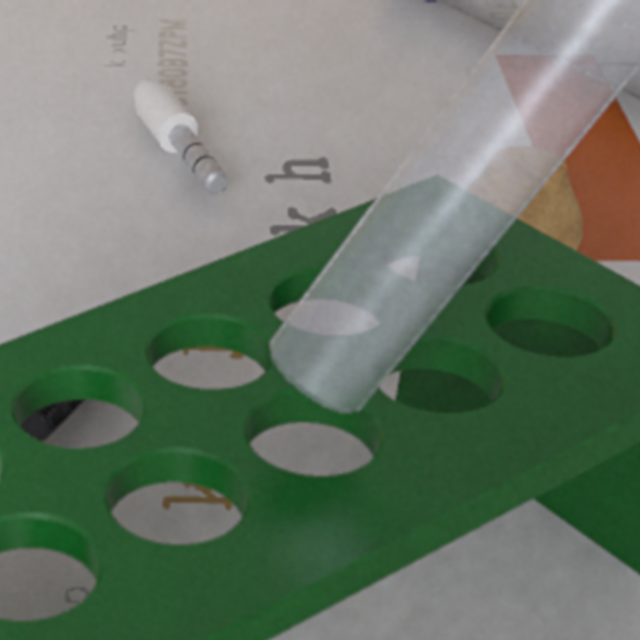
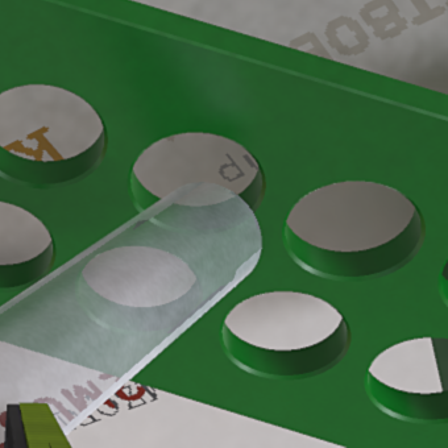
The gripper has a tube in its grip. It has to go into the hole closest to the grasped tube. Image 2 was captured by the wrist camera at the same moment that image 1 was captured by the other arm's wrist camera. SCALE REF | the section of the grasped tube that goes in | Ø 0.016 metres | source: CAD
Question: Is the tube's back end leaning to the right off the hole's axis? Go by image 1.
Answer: yes
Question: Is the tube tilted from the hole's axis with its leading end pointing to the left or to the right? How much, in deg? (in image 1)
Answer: left, 29°
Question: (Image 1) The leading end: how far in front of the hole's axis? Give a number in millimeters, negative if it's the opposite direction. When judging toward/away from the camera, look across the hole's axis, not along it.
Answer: 1.6
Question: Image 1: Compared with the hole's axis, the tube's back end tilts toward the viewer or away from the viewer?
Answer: away
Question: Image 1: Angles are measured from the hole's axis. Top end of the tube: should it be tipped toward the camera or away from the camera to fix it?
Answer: toward
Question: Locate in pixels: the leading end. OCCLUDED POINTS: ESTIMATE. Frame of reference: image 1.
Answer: (312, 378)
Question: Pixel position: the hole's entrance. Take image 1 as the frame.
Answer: (313, 430)
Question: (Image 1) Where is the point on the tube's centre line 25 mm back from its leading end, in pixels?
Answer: (424, 235)
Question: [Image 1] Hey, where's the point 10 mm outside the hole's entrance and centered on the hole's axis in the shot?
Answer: (320, 375)
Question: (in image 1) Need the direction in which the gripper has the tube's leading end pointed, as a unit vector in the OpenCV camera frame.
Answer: [-0.51, 0.70, 0.50]
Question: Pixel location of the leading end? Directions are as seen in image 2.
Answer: (210, 232)
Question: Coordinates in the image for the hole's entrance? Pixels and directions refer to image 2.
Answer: (195, 185)
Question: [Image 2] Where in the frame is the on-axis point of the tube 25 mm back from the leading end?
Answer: (140, 285)
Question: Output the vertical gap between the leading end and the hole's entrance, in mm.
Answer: 10.4 mm
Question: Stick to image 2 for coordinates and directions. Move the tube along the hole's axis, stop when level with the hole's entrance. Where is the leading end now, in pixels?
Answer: (208, 186)
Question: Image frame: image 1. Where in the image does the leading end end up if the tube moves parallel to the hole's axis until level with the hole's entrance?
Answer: (305, 436)
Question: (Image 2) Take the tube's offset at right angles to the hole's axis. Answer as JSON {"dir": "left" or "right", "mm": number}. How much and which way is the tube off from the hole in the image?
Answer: {"dir": "right", "mm": 1.9}
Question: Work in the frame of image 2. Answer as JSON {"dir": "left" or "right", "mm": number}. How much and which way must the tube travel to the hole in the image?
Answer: {"dir": "left", "mm": 1.9}
